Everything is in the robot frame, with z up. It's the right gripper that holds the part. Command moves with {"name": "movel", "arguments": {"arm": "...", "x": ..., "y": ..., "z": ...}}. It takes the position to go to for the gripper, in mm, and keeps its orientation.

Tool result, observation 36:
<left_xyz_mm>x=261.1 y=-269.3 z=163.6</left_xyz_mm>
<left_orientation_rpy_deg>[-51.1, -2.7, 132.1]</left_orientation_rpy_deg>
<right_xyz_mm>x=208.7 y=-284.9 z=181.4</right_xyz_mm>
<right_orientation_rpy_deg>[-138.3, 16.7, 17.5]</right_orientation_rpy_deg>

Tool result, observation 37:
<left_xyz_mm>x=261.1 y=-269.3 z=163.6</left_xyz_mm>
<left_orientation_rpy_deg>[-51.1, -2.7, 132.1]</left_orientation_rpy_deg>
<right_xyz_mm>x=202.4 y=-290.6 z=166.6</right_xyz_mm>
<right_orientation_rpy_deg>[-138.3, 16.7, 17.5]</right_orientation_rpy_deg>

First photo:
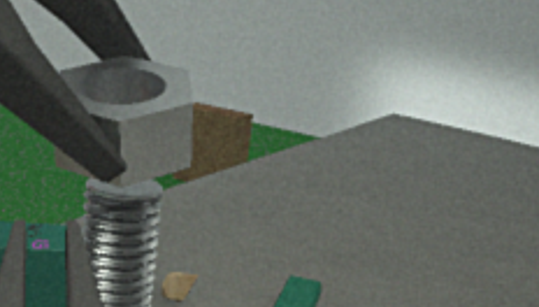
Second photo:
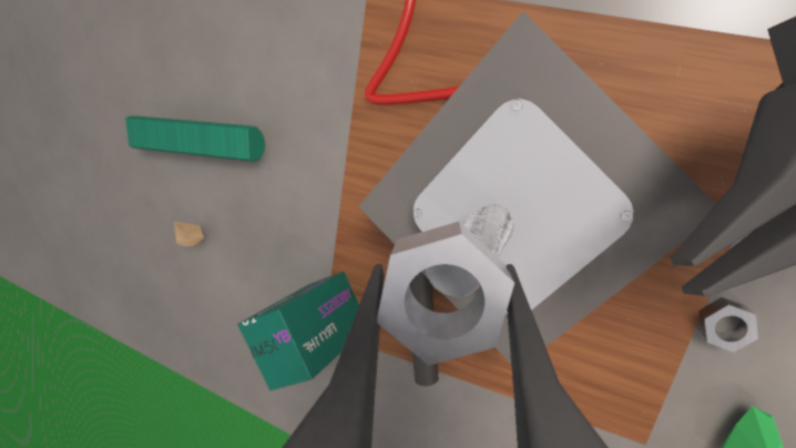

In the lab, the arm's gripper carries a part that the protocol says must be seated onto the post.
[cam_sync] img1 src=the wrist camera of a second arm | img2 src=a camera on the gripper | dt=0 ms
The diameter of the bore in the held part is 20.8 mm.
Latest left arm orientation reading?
[-51.1, -2.7, 132.1]
